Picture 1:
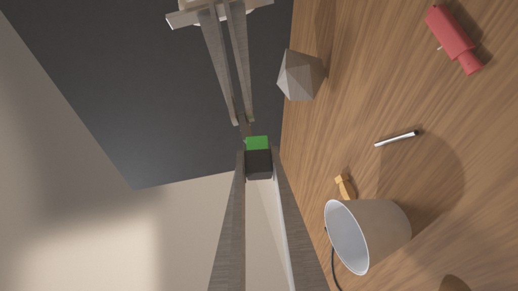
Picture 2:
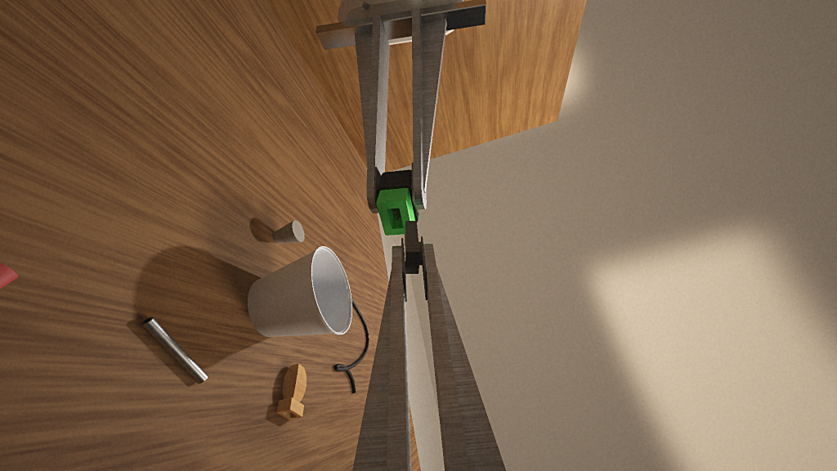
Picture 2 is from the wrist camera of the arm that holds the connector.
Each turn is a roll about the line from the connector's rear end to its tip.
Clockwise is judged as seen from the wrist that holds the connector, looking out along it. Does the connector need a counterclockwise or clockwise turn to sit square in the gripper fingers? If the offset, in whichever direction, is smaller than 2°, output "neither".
Counterclockwise

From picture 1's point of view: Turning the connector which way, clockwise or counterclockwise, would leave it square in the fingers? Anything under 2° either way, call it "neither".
Clockwise

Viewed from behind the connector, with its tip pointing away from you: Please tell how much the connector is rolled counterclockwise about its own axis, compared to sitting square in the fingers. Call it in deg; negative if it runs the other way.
-5.7
